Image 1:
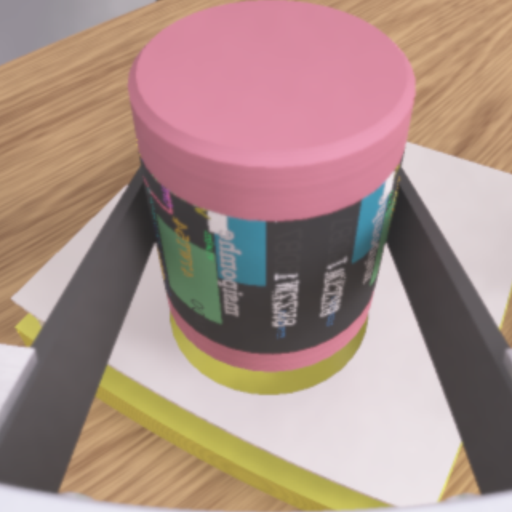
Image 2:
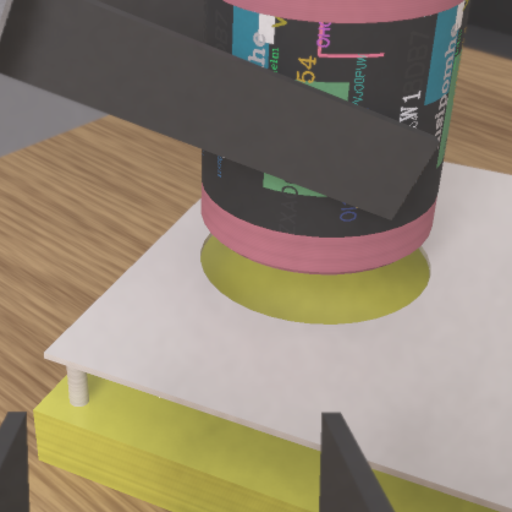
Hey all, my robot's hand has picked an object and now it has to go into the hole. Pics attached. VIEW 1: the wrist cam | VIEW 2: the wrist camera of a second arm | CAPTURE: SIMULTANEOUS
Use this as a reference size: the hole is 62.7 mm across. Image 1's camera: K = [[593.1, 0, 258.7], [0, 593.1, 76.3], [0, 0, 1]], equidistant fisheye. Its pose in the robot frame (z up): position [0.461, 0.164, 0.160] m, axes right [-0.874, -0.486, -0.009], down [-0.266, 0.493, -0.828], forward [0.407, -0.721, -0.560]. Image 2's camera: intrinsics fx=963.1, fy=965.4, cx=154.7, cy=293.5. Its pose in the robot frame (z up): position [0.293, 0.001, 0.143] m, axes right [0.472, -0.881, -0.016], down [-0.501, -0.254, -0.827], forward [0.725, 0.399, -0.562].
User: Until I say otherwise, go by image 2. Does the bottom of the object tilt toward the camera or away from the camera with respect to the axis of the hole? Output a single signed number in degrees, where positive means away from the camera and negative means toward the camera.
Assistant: 0
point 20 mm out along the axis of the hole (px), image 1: (269, 269)
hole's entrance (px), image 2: (313, 257)
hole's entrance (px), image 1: (269, 306)
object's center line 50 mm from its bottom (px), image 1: (271, 162)
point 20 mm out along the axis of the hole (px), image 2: (319, 193)
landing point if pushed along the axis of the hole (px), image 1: (269, 309)
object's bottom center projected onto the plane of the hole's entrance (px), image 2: (310, 257)
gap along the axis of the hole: 13.0 mm
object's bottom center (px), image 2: (314, 216)
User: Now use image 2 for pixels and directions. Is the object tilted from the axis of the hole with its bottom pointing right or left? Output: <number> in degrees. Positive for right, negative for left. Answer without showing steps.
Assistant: 0
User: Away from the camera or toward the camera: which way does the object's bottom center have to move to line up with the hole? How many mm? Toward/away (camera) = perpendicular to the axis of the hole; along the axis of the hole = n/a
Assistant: away, 0.3 mm
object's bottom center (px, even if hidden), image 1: (269, 285)
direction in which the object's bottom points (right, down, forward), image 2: [0.02, 0.83, 0.56]
